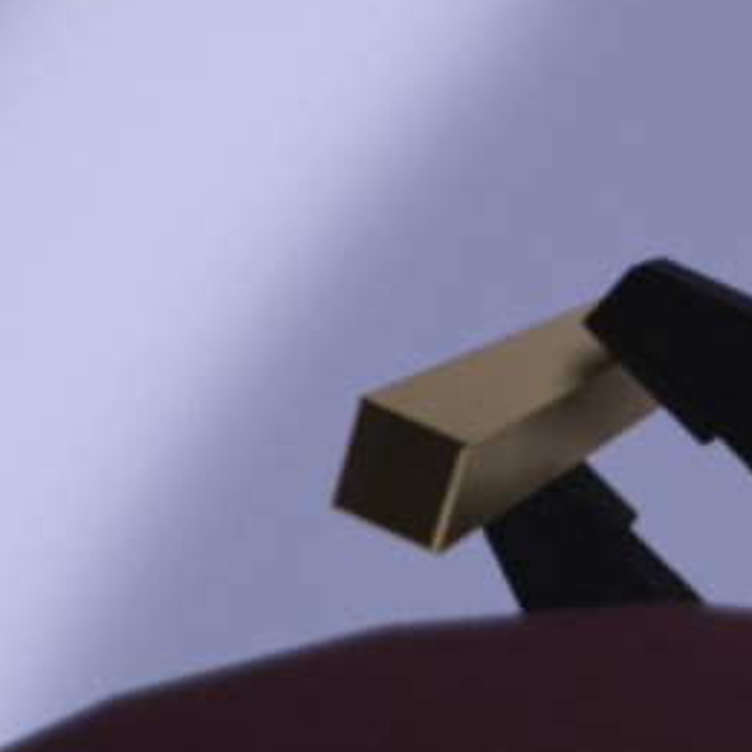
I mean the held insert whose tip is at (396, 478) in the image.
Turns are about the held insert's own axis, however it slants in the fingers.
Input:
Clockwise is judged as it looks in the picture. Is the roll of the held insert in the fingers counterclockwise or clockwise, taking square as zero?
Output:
Counterclockwise

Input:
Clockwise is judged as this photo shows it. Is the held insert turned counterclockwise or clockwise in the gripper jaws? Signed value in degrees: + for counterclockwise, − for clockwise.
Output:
23.1

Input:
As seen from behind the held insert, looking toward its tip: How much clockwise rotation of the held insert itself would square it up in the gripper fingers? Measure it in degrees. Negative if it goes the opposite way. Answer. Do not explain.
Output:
-23.1
